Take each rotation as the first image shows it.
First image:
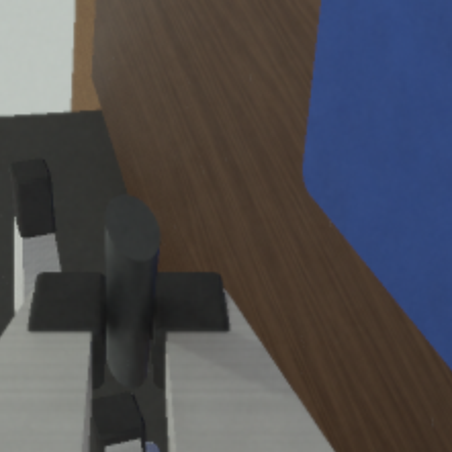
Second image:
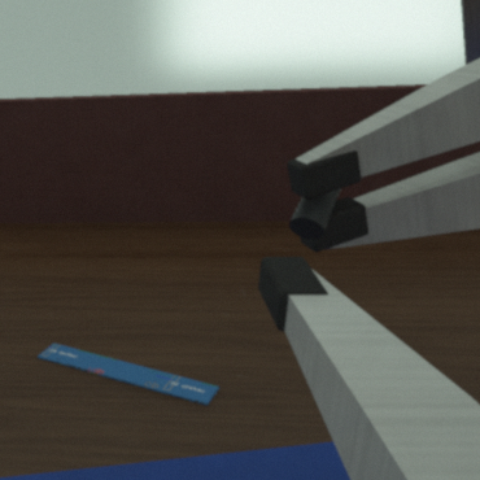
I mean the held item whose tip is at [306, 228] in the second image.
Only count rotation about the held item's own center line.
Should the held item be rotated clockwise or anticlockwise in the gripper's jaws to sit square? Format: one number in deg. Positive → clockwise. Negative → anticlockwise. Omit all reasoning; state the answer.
22
